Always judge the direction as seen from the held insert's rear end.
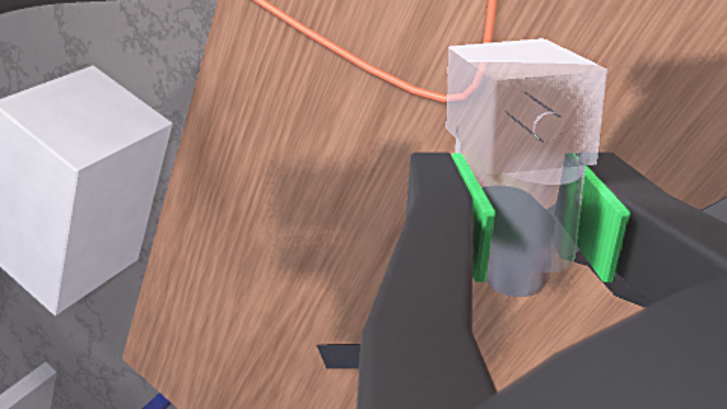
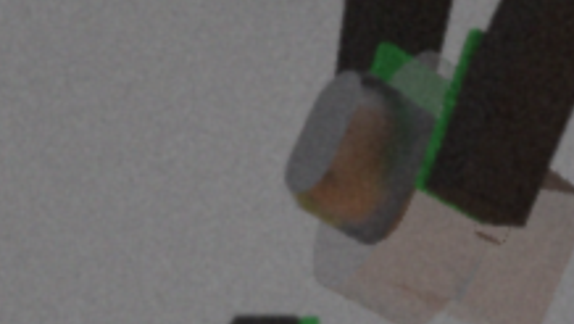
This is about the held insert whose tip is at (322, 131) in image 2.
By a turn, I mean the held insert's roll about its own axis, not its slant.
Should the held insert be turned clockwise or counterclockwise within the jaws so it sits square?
clockwise
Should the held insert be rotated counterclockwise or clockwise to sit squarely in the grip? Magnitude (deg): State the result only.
clockwise, 5°
